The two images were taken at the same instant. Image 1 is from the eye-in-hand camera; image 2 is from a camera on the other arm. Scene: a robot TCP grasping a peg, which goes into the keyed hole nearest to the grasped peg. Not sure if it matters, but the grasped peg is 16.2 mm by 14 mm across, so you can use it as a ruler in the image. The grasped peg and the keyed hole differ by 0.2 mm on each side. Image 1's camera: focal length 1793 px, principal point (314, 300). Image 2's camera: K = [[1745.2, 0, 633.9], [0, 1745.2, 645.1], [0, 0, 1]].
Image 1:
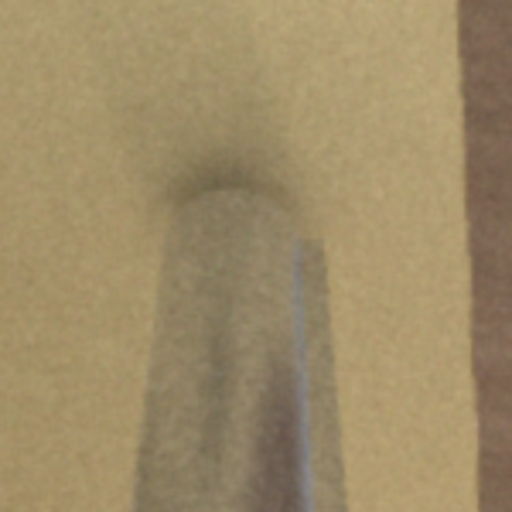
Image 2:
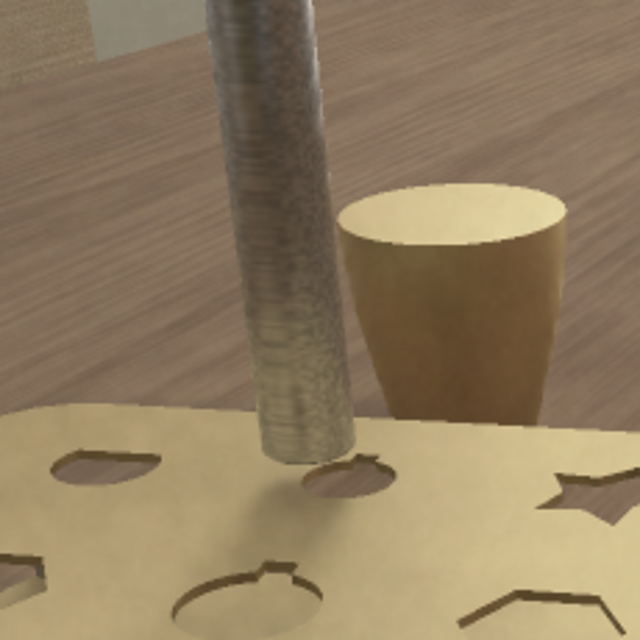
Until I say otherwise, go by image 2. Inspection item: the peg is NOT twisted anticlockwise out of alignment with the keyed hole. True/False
True
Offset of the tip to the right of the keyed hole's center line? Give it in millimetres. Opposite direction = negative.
-5.3
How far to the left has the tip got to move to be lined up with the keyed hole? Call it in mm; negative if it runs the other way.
-5.3
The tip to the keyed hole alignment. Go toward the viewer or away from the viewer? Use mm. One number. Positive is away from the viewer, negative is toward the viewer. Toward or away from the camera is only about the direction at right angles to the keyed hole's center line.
-2.0
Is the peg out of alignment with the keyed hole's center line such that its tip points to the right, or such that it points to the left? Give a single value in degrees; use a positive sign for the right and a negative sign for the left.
0
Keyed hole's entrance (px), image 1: (238, 285)
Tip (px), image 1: (232, 251)
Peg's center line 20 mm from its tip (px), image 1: (228, 334)
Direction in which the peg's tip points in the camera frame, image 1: [-0.03, -0.40, 0.92]
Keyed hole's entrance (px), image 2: (349, 478)
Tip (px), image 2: (309, 448)
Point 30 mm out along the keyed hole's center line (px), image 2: (328, 284)
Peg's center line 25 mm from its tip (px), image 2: (290, 285)
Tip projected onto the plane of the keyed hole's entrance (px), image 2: (312, 476)
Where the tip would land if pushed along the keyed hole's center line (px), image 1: (232, 235)
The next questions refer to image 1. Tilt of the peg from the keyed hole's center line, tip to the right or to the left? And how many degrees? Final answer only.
0 degrees
